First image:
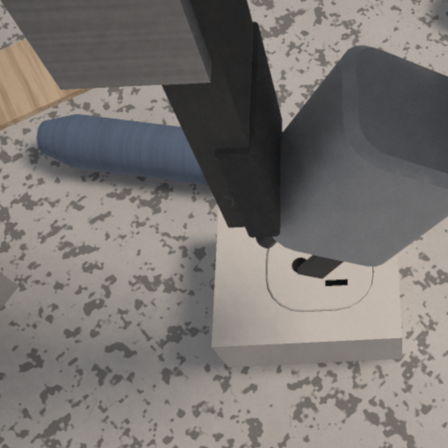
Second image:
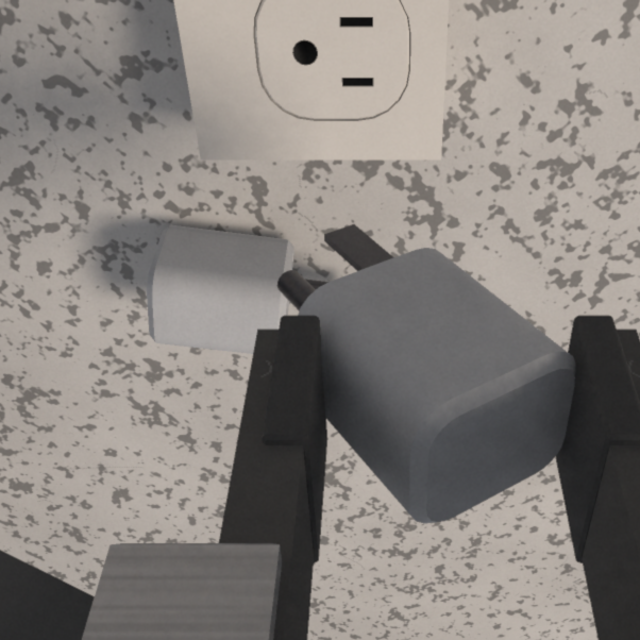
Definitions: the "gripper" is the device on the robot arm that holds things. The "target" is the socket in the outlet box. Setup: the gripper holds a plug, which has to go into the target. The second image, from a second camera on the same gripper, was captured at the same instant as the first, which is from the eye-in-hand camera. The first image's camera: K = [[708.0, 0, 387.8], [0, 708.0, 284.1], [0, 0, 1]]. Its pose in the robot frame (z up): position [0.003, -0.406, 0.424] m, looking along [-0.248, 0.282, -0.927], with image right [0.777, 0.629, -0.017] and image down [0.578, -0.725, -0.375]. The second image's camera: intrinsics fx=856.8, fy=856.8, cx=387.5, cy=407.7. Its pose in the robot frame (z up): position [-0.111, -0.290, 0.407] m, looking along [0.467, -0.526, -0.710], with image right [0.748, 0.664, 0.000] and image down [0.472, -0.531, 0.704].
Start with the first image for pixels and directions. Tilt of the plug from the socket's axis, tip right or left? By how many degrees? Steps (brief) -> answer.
Tip at (288, 244)
50 mm back along its center line: (410, 127)
If it were straight, that would be at (243, 113)
The difference has a component of 158.8 px right
At about 5.94 px/mm, that's 158.8 / 5.94 = 26.7 mm
Its rear end leans asin(26.7 / 50) = 32° that way, so its tip points left
Answer: 32 deg left

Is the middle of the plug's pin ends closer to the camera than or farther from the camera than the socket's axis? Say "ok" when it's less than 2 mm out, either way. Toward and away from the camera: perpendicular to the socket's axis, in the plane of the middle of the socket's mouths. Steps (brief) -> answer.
The first image: tip at (288, 244), socket at (319, 264)
The second image: tip at (315, 270), socket at (333, 52)
Let g be the gap along the axis, d the offset away from the first image's camera, and s the offset to the right in the first image
s ≈ -6.2 mm
In the first image it looks 6.0 mm out along the axis: 0.42 g + 0.91 d + 0.03 s = 6.0
In the second image it looks 37.0 mm out along the axis: 0.38 g - 0.85 d - 0.37 s = 37.0
Solving: g = 52.4 mm, d = -17.4 mm
Answer: closer
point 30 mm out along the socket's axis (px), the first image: (307, 219)
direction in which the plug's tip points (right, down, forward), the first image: [-0.53, 0.36, 0.76]
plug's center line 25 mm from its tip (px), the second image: (390, 341)
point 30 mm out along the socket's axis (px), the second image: (325, 118)
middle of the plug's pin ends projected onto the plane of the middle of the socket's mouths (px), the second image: (329, 133)
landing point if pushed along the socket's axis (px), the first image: (314, 320)
